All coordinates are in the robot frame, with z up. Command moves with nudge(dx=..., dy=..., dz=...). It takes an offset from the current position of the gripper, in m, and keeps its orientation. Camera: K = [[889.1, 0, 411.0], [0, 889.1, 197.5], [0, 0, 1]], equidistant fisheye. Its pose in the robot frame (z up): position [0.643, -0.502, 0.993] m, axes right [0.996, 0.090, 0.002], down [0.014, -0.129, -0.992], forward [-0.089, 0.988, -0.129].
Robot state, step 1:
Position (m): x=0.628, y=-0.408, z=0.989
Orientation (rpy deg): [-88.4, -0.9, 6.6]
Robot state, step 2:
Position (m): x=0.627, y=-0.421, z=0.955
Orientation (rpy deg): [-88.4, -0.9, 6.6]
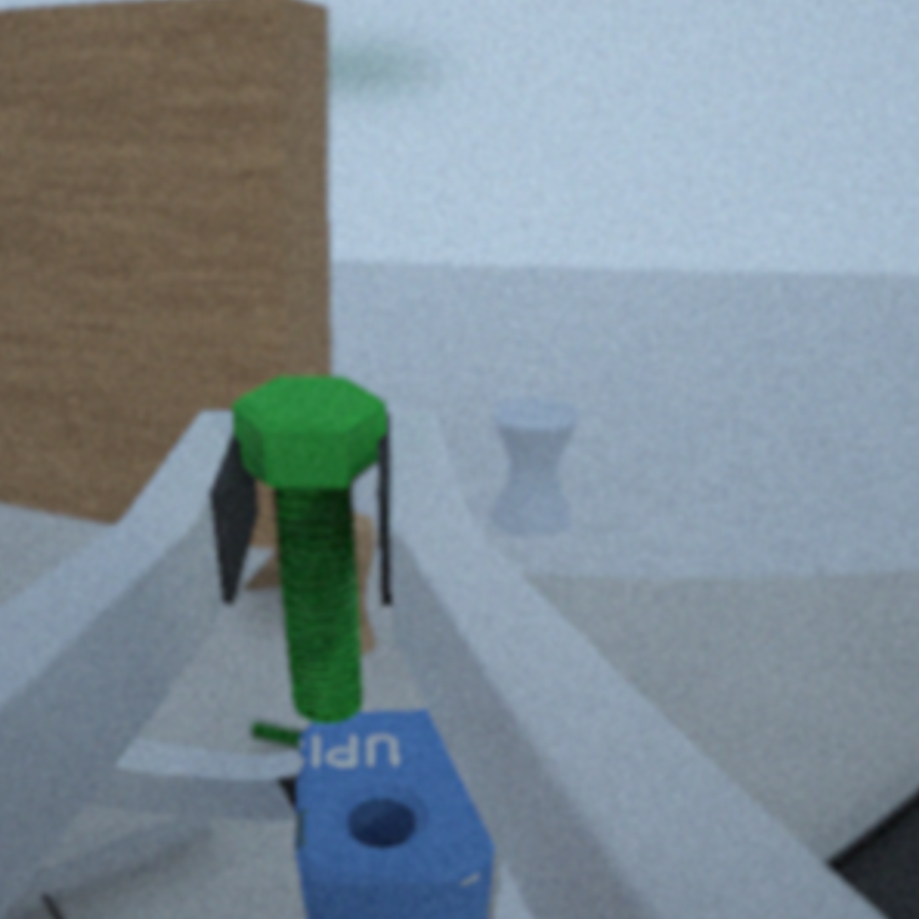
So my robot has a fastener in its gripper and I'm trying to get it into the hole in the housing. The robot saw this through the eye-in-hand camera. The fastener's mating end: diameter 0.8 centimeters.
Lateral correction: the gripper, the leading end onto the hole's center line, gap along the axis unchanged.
nudge(dx=0.005, dy=0.002, dz=0.000)
